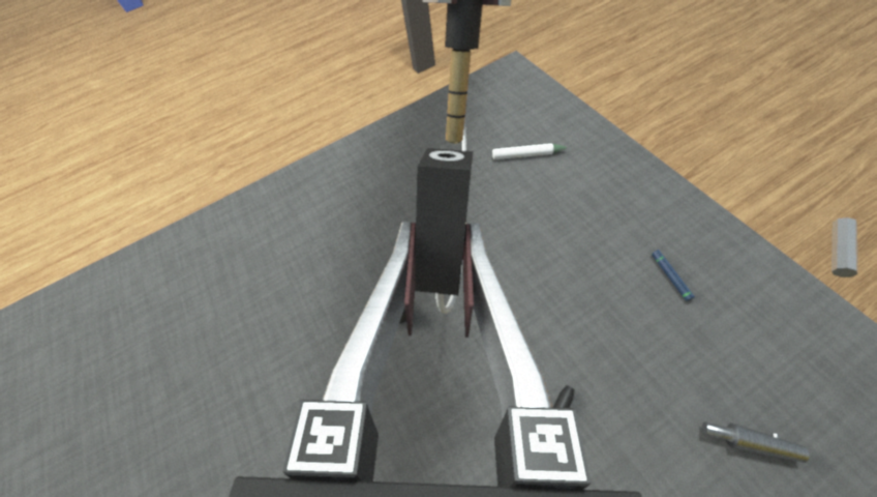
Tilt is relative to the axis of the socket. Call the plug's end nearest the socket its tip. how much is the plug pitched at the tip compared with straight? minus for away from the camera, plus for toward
-3.8°
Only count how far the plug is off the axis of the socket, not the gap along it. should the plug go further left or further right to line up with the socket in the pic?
further left
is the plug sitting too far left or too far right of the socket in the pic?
too far right
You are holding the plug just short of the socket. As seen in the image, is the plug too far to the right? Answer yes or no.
Yes
